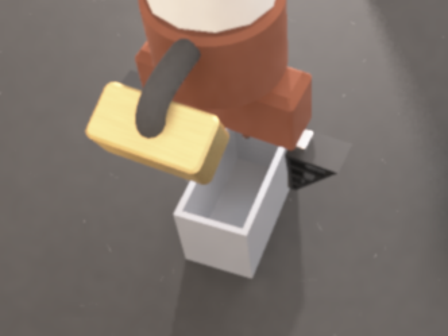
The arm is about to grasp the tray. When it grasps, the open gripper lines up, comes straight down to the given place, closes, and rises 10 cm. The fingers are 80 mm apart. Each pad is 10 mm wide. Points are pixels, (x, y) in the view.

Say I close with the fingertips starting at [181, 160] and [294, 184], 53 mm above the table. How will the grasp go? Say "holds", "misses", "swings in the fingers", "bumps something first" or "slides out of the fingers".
holds
